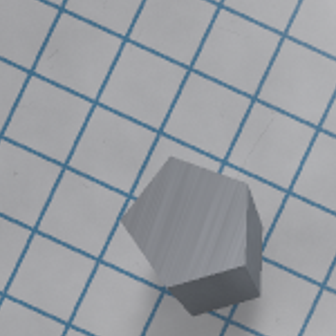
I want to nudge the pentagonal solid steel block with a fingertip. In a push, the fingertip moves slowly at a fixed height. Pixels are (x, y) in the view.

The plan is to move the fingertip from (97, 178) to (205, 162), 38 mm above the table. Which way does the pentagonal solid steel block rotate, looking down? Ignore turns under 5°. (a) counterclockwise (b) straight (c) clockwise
c
